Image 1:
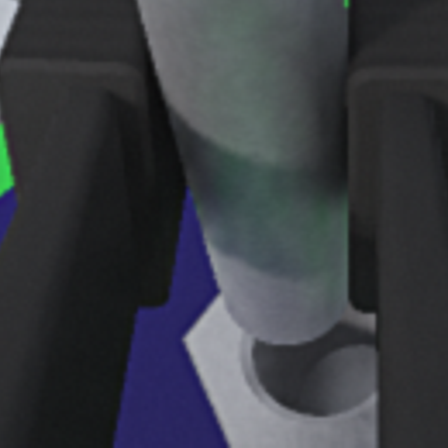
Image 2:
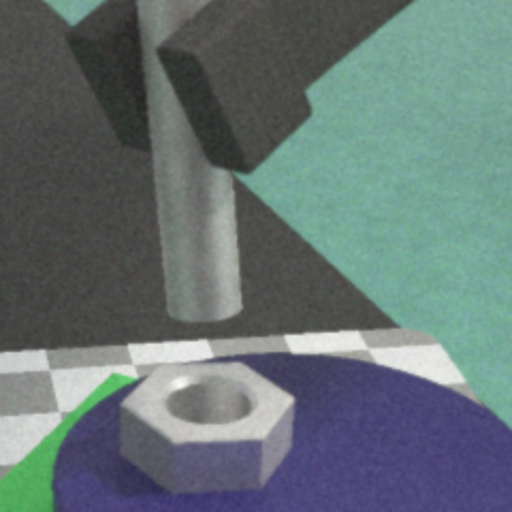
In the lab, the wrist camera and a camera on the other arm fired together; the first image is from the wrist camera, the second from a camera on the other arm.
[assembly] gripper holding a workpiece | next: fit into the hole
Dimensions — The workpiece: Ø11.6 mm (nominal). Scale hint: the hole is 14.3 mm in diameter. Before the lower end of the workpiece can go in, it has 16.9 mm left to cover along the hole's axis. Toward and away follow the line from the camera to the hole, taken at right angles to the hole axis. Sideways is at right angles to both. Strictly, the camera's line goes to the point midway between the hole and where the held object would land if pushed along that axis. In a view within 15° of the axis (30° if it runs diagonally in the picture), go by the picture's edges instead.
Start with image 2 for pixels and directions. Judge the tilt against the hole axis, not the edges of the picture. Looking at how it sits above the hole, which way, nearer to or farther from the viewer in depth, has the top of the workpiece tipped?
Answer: Away from the viewer

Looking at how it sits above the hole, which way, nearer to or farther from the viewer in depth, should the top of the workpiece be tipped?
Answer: Toward the viewer

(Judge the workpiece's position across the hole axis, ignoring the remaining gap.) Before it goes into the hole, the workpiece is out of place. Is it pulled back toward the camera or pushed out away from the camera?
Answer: Pulled back

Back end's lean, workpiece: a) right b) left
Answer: b

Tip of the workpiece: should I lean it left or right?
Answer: Left.
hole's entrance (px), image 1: (319, 347)
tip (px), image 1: (286, 284)
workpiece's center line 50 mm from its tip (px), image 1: (245, 12)
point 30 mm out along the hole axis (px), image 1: (251, 251)
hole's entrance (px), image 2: (208, 399)
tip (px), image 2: (204, 309)
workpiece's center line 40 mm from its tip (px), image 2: (182, 50)
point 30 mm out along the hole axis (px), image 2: (214, 230)
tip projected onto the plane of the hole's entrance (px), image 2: (202, 401)
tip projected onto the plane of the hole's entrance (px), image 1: (320, 334)

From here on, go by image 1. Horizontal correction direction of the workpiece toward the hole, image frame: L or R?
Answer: L
